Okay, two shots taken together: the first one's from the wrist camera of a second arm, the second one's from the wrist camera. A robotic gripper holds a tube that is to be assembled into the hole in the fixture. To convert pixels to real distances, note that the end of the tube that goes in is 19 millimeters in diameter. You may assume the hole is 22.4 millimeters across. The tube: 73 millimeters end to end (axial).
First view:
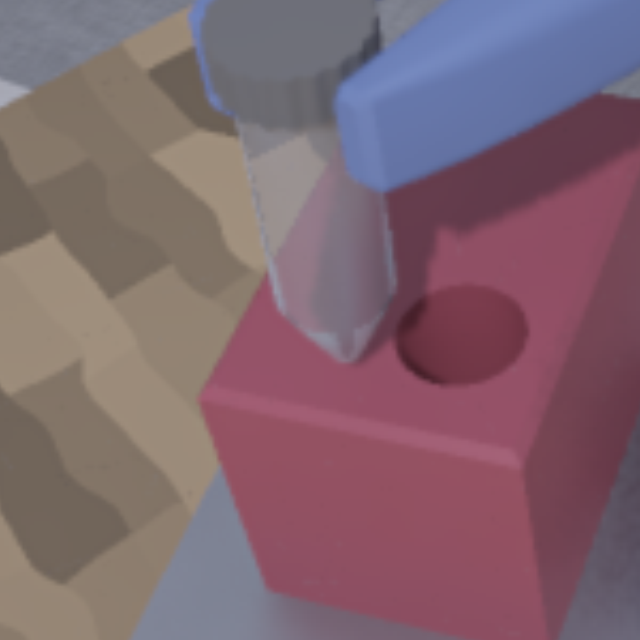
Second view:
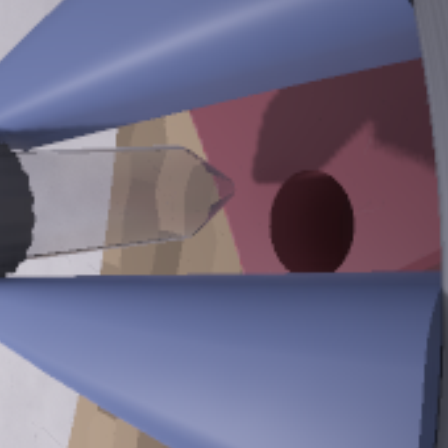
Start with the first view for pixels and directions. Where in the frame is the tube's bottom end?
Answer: [347, 351]
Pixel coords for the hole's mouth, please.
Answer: [461, 334]
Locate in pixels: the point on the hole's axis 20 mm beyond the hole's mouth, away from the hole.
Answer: [446, 251]
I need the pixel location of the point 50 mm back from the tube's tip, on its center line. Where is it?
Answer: [308, 137]
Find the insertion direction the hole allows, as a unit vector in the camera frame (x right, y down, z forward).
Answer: [0.07, 0.68, 0.73]
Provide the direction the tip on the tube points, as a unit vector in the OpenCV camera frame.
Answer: [0.02, 0.63, 0.78]
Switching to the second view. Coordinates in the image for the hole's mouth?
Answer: [310, 224]
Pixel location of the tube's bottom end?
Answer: [227, 188]
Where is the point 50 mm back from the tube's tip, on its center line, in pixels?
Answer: [55, 202]
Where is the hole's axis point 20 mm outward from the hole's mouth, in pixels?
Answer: [257, 223]
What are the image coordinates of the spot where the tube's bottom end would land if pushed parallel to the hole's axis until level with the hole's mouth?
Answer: [245, 189]
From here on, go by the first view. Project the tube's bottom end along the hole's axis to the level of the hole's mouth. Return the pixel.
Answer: [354, 379]
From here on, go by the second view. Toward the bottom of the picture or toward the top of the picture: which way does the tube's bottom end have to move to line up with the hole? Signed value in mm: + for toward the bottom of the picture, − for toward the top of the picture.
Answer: 7
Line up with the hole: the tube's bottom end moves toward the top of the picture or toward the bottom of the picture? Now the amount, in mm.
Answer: down, 7 mm
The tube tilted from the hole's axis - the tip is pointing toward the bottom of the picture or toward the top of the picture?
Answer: up
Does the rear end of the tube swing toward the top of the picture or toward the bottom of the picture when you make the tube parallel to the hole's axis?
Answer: up
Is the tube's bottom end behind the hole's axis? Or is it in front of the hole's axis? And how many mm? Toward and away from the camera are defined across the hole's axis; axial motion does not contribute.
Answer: behind, 18 mm
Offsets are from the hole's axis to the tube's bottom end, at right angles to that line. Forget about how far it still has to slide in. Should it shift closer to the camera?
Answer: Yes
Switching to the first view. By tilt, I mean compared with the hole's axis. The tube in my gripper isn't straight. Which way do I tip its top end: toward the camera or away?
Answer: Away from the camera.
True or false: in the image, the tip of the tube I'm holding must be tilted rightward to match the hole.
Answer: True
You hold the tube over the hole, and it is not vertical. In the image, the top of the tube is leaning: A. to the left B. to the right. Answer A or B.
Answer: B
